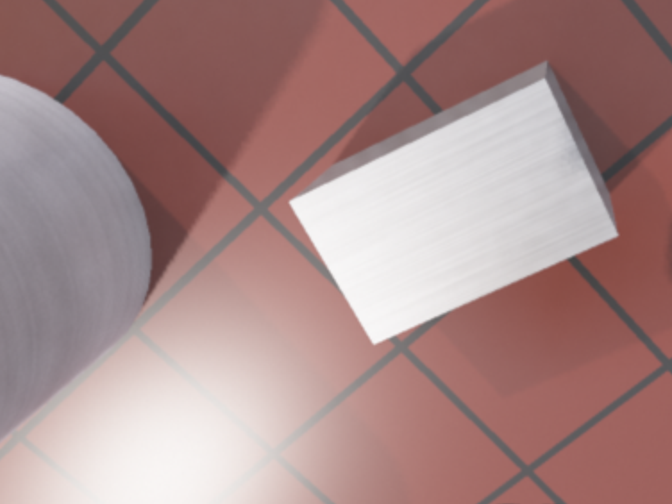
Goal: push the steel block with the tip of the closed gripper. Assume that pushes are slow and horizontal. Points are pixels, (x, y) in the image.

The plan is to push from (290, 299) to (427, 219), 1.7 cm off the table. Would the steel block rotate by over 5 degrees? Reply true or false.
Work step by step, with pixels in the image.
In the image, it goes mostly right.
The center of mass is at (463, 197).
The push's line passes through the center of mass.
Pushing right, through the center of mass, slides it with almost no turn.
Answer: false
